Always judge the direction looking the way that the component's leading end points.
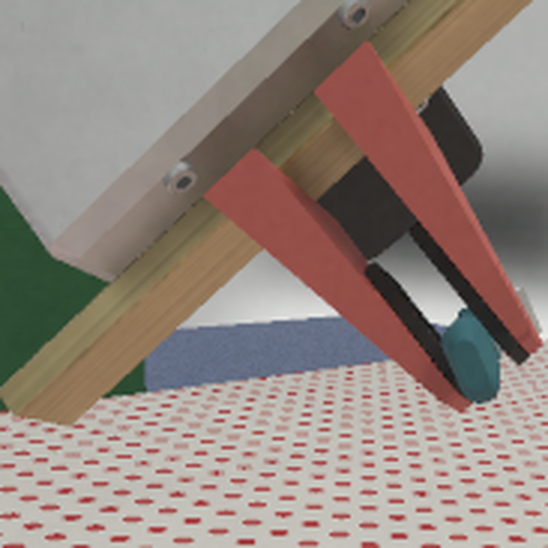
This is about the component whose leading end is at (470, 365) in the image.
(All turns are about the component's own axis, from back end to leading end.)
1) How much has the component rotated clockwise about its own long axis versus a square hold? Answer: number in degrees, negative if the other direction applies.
-15.4
